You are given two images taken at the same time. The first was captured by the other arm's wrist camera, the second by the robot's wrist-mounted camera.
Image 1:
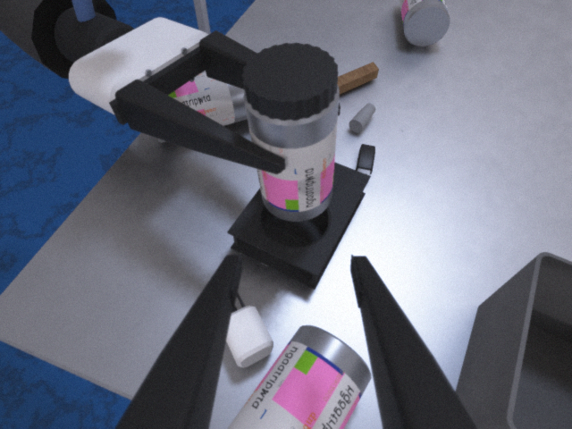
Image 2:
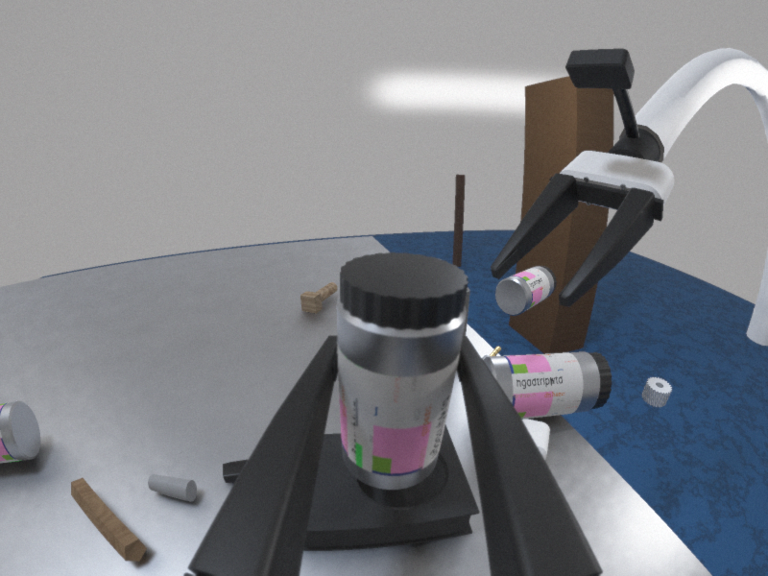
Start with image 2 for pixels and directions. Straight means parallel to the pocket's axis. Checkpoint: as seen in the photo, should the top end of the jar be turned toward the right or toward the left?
left

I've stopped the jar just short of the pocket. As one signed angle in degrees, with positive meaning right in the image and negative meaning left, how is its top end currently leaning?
3°

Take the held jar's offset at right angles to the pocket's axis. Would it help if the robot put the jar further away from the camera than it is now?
Yes

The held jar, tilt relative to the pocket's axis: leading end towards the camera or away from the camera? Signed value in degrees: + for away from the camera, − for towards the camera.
+3

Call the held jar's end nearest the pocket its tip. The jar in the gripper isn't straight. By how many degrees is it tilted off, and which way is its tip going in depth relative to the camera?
3°, tip away from the camera

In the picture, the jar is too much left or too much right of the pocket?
Too much left

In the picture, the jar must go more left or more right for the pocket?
More right

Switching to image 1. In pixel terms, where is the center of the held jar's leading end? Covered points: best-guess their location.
(296, 193)

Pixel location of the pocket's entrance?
(294, 216)

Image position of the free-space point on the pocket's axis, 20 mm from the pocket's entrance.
(295, 201)

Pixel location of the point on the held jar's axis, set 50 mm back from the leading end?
(294, 147)

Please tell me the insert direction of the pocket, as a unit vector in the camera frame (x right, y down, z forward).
[-0.02, 0.57, 0.82]

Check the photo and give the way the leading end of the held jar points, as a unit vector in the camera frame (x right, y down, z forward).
[0.06, 0.56, 0.83]

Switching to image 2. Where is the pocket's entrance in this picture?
(400, 470)

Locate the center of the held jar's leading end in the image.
(390, 453)

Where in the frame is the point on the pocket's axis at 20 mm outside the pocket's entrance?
(401, 449)

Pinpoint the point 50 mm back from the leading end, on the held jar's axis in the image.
(395, 386)

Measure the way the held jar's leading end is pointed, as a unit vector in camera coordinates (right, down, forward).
[-0.05, 0.91, 0.42]

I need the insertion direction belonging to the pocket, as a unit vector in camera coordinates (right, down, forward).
[0.01, 0.93, 0.37]

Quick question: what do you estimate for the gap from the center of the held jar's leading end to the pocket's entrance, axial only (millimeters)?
20.2 mm

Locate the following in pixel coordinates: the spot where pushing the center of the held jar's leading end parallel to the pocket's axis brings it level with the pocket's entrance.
(390, 475)

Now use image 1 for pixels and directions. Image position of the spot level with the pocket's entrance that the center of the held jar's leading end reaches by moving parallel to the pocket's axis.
(295, 209)
